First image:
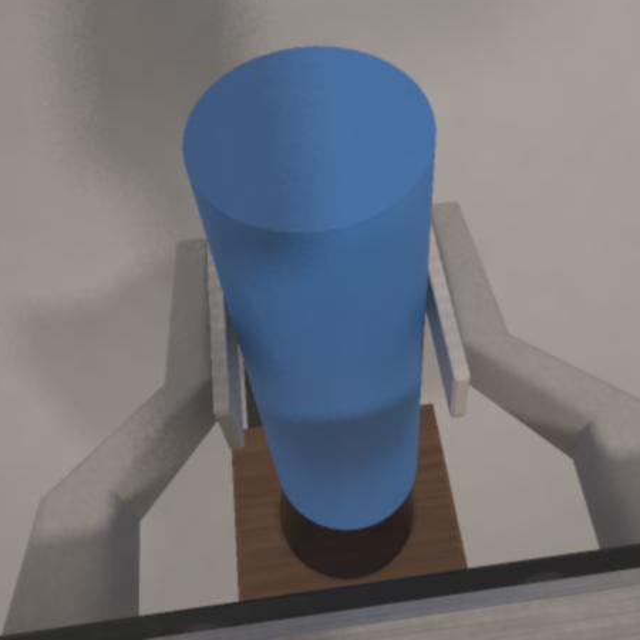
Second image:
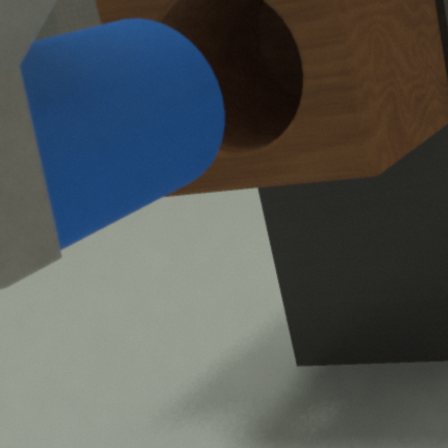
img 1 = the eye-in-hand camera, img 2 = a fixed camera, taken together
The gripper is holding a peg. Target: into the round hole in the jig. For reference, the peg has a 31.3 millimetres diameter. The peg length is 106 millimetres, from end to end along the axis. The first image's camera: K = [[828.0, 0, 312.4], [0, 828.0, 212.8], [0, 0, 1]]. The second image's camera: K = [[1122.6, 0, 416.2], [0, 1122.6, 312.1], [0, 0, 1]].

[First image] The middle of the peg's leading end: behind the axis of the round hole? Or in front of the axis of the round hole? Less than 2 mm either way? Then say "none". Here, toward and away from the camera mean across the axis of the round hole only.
none
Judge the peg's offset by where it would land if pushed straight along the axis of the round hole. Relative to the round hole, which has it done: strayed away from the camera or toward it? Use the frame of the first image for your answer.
away
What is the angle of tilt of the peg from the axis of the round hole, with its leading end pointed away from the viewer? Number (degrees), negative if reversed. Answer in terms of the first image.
0
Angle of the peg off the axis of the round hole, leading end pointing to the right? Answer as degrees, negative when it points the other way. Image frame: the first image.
-1
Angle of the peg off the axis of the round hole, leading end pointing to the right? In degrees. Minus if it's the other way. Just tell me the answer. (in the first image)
-1
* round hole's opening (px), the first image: [345, 506]
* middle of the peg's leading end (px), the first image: [346, 458]
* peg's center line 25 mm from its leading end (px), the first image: [340, 410]
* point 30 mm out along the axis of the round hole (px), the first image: [338, 461]
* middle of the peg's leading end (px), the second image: [147, 106]
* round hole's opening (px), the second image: [224, 72]
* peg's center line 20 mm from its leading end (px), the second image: [83, 130]
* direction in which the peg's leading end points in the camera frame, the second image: [0.32, -0.36, 0.88]
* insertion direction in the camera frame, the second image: [0.31, -0.36, 0.88]
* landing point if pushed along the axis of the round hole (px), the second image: [218, 79]
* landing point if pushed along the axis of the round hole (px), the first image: [352, 500]
